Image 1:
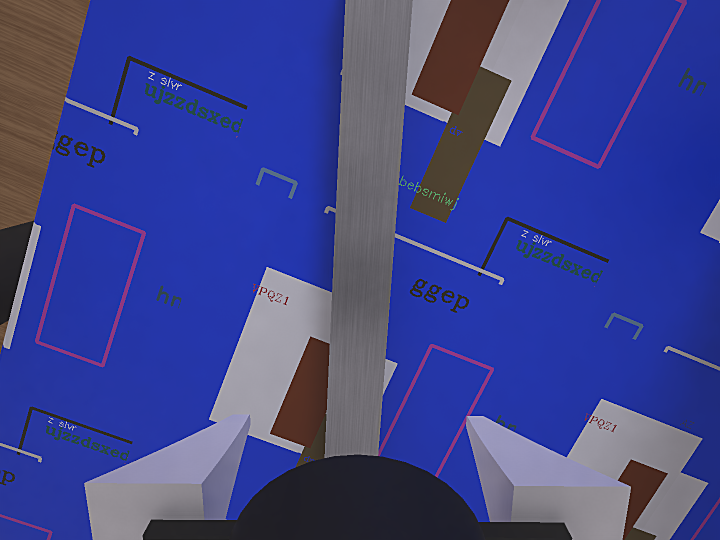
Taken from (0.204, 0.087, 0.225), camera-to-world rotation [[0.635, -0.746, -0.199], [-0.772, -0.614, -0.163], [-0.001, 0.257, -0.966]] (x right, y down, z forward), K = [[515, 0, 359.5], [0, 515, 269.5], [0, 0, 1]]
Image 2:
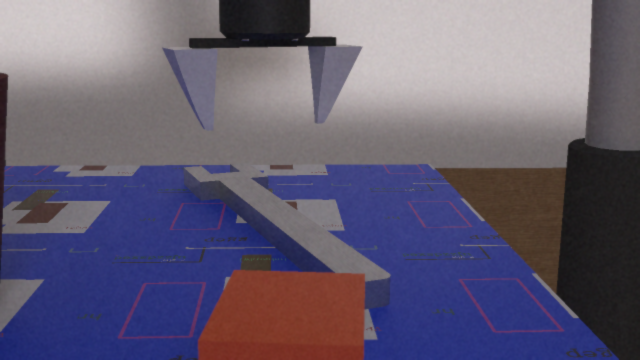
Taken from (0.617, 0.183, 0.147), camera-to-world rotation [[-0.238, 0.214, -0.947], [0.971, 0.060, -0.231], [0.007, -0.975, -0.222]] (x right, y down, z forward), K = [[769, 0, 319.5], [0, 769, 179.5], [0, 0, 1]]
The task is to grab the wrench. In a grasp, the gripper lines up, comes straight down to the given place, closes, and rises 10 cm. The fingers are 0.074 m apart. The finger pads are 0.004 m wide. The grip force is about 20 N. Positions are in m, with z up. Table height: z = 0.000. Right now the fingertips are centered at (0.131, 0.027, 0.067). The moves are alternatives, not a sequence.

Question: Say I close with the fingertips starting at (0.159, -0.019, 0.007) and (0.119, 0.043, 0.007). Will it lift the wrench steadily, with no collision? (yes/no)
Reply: yes

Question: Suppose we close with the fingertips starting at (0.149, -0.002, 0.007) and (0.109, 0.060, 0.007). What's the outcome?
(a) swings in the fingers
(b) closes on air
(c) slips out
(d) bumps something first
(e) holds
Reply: e

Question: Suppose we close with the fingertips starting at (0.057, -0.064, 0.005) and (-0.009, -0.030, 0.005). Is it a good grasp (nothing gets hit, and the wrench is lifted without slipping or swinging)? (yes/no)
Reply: no

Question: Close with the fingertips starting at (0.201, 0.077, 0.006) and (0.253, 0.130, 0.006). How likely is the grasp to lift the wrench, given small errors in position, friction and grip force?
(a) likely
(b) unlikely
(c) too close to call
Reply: b

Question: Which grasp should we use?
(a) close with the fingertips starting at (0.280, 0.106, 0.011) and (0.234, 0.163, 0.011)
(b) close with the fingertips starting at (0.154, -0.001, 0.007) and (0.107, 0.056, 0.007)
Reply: (b)

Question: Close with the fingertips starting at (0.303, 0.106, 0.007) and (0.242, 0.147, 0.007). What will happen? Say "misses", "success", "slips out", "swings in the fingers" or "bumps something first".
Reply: misses

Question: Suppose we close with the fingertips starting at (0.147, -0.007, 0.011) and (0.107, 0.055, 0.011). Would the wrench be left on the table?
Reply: No.
